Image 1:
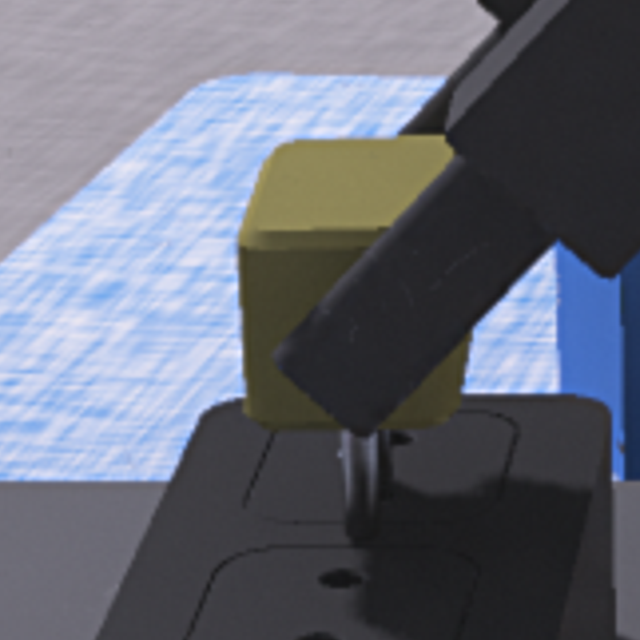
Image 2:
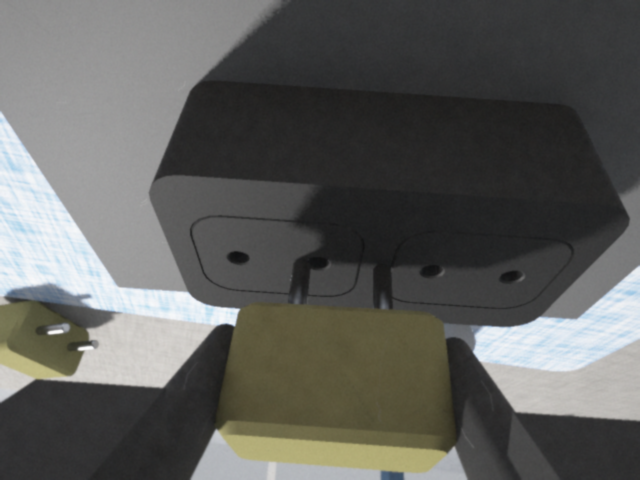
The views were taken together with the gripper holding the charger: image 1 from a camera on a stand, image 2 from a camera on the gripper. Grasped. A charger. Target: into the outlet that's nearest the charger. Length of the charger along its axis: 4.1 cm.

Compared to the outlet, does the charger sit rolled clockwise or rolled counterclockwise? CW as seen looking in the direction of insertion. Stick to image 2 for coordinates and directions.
counterclockwise
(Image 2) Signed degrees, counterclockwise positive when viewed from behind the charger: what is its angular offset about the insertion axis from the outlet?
+3
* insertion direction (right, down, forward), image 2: [0.06, -0.80, 0.60]
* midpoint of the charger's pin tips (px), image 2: [341, 266]
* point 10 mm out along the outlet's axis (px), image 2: [273, 298]
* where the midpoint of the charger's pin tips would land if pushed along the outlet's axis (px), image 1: [369, 510]
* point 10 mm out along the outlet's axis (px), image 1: [380, 389]
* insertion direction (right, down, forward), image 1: [0.09, 0.90, 0.43]
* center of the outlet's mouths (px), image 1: [383, 465]
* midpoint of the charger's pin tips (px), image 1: [369, 508]
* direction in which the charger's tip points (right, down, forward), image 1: [0.08, 0.90, 0.42]
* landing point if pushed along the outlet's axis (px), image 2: [341, 264]
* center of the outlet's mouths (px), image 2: [278, 261]
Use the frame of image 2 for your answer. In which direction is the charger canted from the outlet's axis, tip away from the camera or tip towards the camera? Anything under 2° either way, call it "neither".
neither
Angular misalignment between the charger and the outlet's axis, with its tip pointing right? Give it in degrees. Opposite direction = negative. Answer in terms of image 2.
1
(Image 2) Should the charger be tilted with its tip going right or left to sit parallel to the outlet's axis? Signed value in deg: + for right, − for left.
-1
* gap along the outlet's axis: 0.3 mm
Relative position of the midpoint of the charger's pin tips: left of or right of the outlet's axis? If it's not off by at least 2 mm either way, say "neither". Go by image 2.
right
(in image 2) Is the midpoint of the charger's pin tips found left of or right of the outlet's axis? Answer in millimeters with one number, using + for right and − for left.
15.1
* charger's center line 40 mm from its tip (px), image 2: [332, 450]
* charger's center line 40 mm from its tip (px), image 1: [355, 188]
